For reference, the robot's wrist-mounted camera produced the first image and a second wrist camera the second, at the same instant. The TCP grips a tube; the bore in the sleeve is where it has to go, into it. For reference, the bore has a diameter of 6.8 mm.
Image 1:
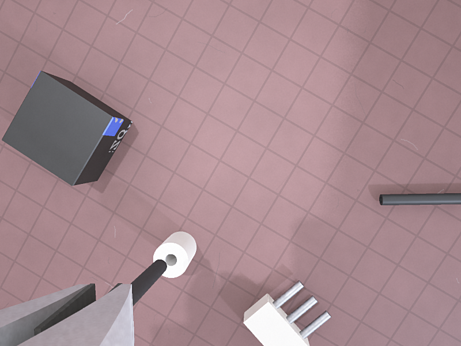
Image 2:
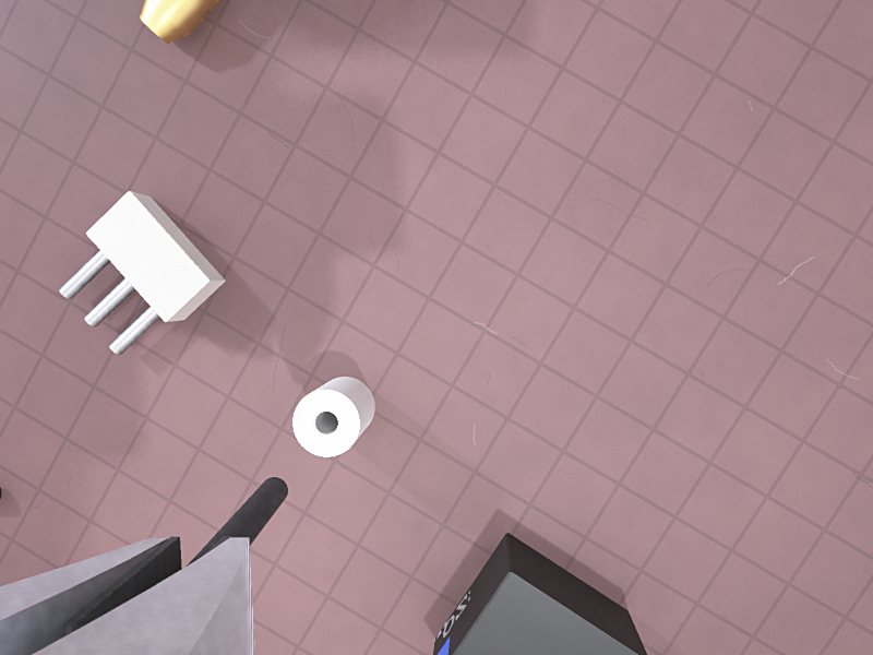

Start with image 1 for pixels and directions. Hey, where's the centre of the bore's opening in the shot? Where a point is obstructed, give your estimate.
[170, 260]
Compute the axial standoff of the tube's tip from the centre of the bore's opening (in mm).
36 mm
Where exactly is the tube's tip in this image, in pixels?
[160, 266]
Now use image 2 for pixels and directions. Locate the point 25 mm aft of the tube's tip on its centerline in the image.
[242, 528]
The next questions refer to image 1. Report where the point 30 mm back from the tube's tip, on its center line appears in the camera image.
[133, 292]
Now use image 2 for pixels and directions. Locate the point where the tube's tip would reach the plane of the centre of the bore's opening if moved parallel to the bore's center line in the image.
[312, 452]
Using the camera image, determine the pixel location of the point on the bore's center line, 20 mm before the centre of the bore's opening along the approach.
[308, 439]
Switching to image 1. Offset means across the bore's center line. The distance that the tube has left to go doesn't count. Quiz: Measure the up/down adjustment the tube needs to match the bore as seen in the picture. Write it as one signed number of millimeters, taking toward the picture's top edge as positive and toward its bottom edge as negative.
-9 mm
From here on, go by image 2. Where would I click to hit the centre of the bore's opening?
[326, 423]
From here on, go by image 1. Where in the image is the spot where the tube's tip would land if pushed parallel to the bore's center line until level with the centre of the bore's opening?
[177, 244]
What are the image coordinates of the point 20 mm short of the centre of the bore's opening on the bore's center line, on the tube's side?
[160, 272]
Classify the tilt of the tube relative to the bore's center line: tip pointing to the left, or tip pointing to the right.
right
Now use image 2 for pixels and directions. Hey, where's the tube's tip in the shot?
[274, 490]
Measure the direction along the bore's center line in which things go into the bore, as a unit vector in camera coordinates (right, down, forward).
[0.07, -0.06, 1.00]
